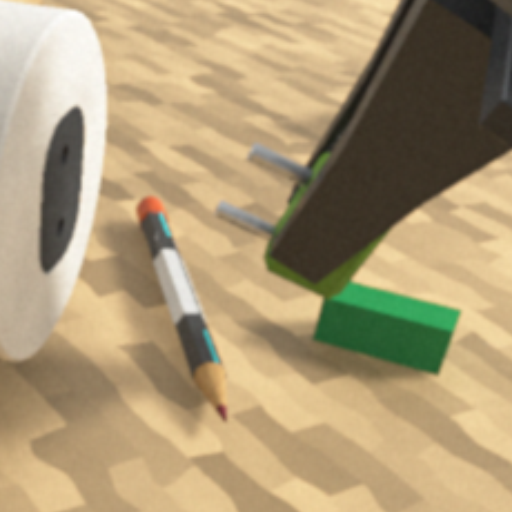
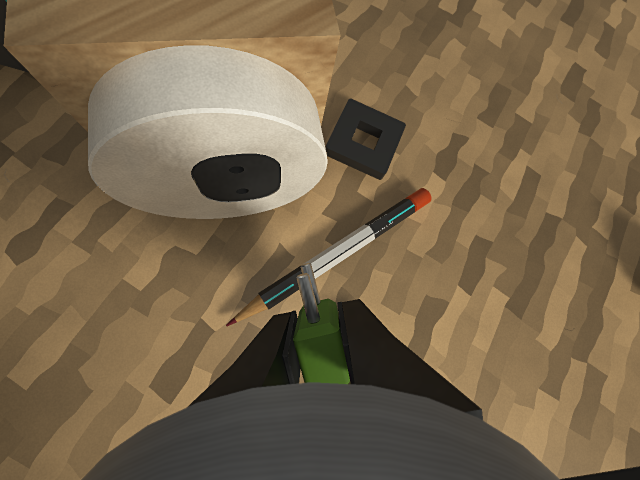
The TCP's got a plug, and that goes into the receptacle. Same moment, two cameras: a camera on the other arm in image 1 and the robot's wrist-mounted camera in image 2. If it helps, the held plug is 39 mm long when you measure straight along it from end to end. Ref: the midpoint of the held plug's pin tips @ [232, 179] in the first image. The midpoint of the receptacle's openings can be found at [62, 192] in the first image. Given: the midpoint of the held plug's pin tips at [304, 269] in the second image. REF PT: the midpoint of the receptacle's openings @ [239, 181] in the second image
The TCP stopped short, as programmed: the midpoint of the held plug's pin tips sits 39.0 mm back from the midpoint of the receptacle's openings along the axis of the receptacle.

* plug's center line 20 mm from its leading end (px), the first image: [303, 213]
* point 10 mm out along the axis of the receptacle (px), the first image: [100, 199]
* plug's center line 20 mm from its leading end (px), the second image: [317, 320]
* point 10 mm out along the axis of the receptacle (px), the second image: [242, 204]
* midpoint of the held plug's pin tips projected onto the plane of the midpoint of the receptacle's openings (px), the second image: [287, 171]
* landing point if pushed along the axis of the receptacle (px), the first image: [87, 153]

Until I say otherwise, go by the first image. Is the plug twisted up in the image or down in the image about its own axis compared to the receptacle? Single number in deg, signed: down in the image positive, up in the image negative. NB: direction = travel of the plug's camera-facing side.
12.3

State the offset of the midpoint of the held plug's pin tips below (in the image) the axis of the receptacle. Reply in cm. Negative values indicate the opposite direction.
-1.1

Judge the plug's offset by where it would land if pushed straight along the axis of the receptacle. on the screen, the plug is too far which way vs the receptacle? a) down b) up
b

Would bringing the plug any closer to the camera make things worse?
No

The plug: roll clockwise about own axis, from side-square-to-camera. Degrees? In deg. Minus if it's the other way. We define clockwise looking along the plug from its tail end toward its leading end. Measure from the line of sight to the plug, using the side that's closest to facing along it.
-33.6

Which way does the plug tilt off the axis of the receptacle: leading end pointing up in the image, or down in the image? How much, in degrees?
14.6° up

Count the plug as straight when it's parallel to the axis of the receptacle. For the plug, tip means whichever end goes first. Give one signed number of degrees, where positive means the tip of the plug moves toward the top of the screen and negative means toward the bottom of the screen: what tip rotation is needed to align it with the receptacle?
-14.6

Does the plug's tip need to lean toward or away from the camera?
It needs to lean away from the camera.

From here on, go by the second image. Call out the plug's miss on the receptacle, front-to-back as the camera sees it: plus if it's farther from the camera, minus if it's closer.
-3 mm

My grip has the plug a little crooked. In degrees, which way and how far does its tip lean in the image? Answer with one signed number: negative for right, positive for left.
6.3°

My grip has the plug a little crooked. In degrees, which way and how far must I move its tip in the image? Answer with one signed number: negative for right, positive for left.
-6.3°
